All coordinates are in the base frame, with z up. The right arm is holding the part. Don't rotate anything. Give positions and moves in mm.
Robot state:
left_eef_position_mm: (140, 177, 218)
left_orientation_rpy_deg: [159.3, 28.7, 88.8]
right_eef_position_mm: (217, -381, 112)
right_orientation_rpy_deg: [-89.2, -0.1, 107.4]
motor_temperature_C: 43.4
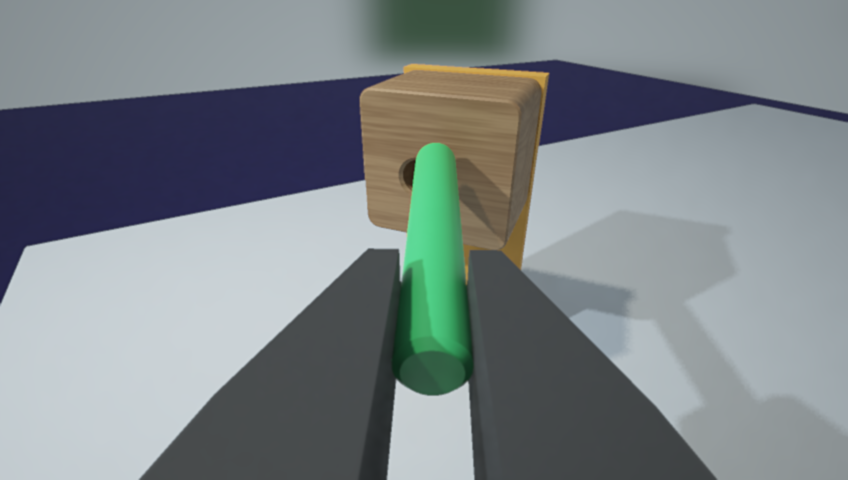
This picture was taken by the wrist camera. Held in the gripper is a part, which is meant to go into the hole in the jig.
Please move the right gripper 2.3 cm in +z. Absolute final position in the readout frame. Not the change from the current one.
(217, -381, 135)
